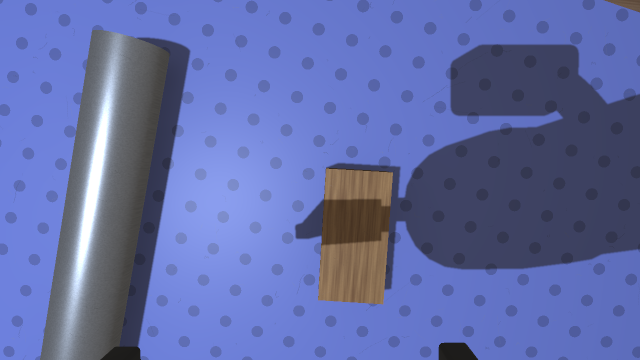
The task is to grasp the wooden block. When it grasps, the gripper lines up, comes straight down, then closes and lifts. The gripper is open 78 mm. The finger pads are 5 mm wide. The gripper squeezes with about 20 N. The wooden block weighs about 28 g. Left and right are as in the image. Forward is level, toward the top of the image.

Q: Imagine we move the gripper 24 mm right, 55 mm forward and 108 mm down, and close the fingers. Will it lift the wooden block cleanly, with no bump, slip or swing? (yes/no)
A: no

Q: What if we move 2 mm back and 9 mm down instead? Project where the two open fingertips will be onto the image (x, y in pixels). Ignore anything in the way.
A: [157, 349] and [428, 346]

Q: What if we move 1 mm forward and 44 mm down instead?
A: [200, 291] and [401, 288]

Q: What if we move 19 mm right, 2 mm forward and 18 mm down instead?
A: [229, 321] and [479, 317]

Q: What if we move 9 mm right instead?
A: [177, 359] and [474, 356]

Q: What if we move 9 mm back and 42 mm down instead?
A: [197, 320] and [400, 317]

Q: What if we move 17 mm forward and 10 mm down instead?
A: [157, 282] and [428, 279]

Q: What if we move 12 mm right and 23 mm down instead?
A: [213, 318] and [450, 315]

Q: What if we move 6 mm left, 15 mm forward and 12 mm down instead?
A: [140, 286] and [404, 282]
